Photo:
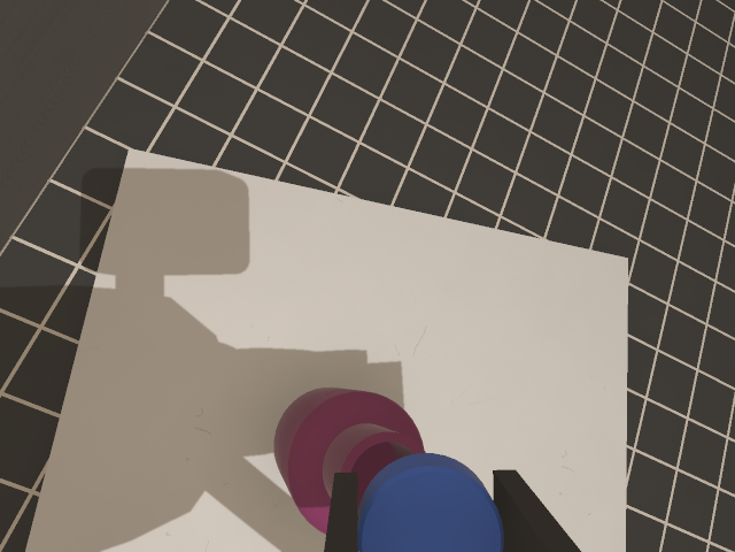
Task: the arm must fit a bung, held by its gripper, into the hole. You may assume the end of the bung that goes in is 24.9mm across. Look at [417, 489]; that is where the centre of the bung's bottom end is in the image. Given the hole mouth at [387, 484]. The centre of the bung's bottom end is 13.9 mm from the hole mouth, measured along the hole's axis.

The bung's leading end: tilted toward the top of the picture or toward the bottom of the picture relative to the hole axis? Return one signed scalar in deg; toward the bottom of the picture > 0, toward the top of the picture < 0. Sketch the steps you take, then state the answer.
Leading end at [417, 489]
20 mm back along its center line: [426, 523]
If it were straight, that would be at [445, 506]
The difference has a component of 16.3 px toward the bottom of the picture
At about 4.24 px/mm, that's 16.3 / 4.24 = 3.8 mm
Its back end leans asin(3.8 / 20) = 11° that way, so its leading end points toward the top of the picture
Answer: -11

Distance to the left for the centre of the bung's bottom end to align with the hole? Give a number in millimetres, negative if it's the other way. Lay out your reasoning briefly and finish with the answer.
Leading end at [417, 489], hole at [387, 484]
Gap along the axis ≈ 13.9 mm
Pushed straight in, it lands at [402, 480]
Its miss has a component of 14.6 px to the right
Scale that way ≈ 3.01 px/mm
Offset = 14.6 / 3.01 = 4.9 mm
Answer: 4.9

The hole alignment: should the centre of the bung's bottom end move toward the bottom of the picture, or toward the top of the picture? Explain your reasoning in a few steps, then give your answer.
Leading end at [417, 489], hole at [387, 484]
Gap along the axis ≈ 13.9 mm
Pushed straight in, it lands at [402, 480]
Its miss has a component of 3.2 px toward the top of the picture
Scale that way ≈ 3.35 px/mm
Offset = 3.2 / 3.35 = 1.0 mm
Answer: Down

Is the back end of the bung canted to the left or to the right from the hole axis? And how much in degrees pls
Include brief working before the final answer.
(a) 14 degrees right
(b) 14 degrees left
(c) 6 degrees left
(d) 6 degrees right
Leading end at [417, 489]
20 mm back along its center line: [426, 523]
If it were straight, that would be at [445, 506]
The difference has a component of 17.6 px to the left
At about 3.69 px/mm, that's 17.6 / 3.69 = 4.8 mm
Its back end leans asin(4.8 / 20) = 14° that way, so its leading end points to the right
Answer: b
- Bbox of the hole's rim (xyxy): [348, 442, 425, 527]
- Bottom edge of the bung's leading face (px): [417, 523]
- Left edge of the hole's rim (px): [348, 486]
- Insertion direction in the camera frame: [-0.26, 0.19, 0.95]
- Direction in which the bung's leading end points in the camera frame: [-0.01, 0.00, 1.00]
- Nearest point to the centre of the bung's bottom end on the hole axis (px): [401, 494]
